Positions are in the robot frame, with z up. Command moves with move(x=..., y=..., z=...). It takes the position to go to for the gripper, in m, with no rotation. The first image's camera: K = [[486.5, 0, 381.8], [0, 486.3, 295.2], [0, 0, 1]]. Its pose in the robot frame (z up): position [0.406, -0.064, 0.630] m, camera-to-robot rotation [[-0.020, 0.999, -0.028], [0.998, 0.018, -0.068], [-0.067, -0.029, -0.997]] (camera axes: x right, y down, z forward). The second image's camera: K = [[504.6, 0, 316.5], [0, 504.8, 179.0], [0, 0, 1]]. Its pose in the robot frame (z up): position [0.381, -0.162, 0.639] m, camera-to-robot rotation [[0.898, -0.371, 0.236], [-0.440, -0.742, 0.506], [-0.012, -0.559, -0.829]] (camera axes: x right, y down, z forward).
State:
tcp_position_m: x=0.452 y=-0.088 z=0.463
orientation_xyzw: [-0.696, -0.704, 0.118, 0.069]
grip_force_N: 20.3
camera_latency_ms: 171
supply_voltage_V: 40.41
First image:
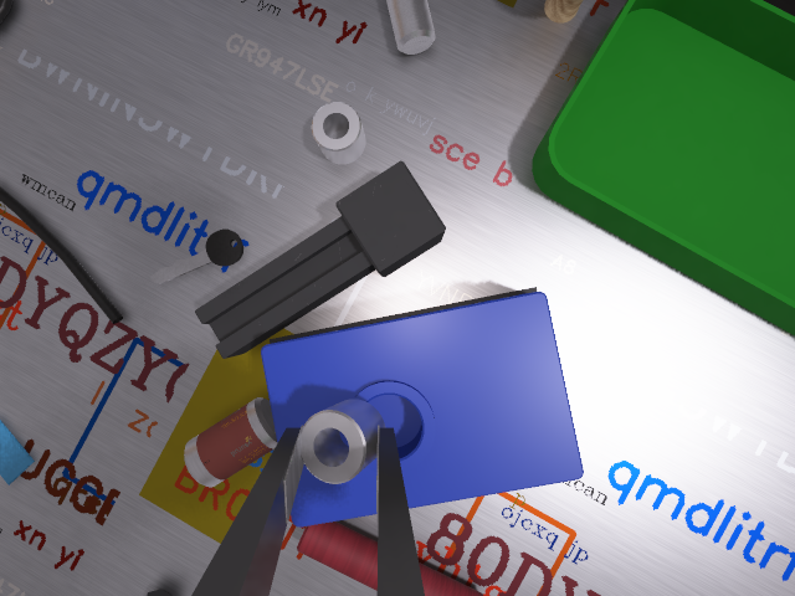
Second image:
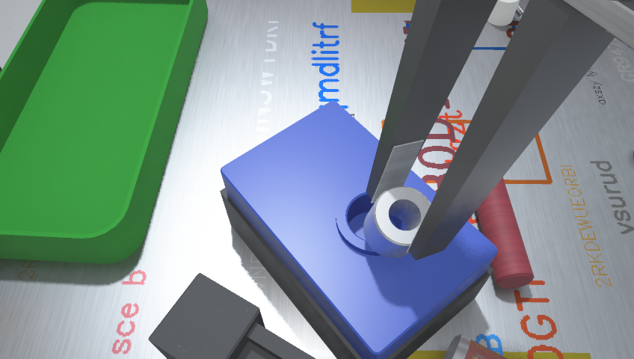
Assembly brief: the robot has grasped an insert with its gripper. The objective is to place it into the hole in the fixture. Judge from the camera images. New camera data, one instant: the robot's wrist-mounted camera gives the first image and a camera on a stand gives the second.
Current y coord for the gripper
-0.088
